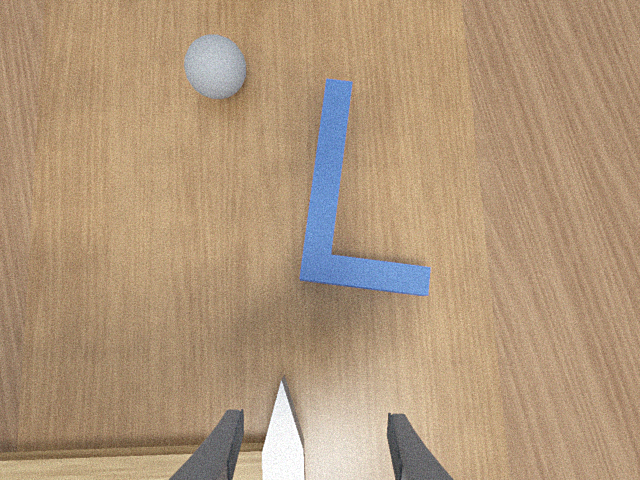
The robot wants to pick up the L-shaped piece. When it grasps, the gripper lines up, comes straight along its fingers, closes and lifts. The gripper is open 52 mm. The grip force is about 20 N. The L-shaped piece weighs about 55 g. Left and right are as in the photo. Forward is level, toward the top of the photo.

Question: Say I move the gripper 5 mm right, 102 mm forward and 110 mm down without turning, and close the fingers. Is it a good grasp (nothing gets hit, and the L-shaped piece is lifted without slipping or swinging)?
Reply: No.
